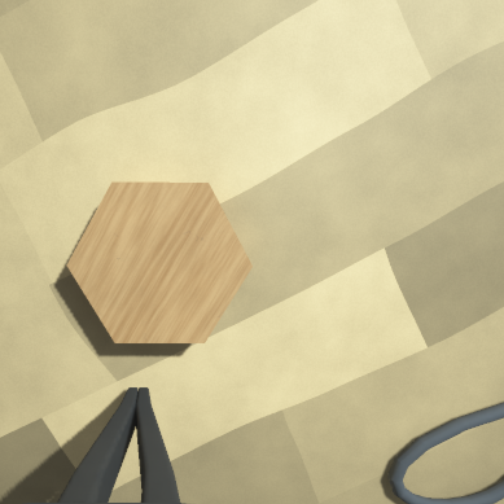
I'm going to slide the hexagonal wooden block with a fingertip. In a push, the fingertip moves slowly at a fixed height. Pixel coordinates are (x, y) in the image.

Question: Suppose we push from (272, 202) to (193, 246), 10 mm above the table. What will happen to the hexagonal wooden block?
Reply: It slides along with almost no turn.
